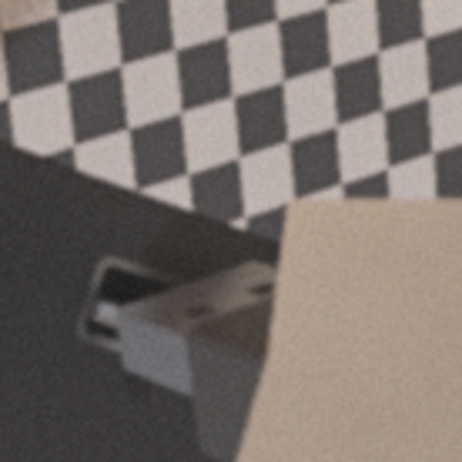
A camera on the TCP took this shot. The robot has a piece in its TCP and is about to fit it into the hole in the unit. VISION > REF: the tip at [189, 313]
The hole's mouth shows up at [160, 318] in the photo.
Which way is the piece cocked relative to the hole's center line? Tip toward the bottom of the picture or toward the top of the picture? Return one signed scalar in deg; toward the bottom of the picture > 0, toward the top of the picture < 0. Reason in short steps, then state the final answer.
Tip at [189, 313]
10 mm back along its center line: [273, 345]
If it were straight, that would be at [277, 348]
The difference has a component of 1.4 px toward the top of the picture
At about 14.9 px/mm, that's 1.4 / 14.9 = 0.1 mm
Its tail end leans asin(0.1 / 10) = 1° that way, so its tip points toward the bottom of the picture
Final answer: 1

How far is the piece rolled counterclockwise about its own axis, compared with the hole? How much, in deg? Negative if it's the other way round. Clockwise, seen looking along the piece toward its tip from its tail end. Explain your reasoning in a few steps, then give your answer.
Across its tip, its midline runs from [185, 283] to [193, 343]
Matched to the hole, that would run from [199, 283] to [178, 344]
So it's rolled about 32° counterclockwise
Final answer: 32

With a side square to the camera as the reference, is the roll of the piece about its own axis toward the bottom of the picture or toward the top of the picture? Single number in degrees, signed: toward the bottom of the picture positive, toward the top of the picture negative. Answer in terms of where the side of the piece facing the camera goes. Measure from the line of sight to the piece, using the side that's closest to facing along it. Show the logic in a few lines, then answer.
Across its tip, its midline runs from [185, 283] to [193, 343]
Square to the camera, that would run from [200, 283] to [177, 343]
So it's rolled about 34° toward the bottom of the picture
Final answer: 34
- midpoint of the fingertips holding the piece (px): [414, 372]
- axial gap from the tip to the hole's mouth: 2.7 mm
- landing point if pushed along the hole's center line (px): [166, 304]
